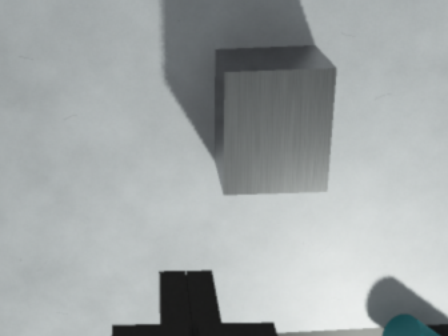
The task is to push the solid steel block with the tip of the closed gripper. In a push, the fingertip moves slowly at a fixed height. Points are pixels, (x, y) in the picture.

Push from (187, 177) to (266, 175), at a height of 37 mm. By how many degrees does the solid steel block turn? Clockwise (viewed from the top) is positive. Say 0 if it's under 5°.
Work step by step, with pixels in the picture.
In the picture, it goes mostly right.
The center of mass is at (270, 119). Projected to the push's height, it's at (276, 130).
The push's line passes below the center of mass.
Pushing right, below the center of mass, turns it counterclockwise.
Answer: -28
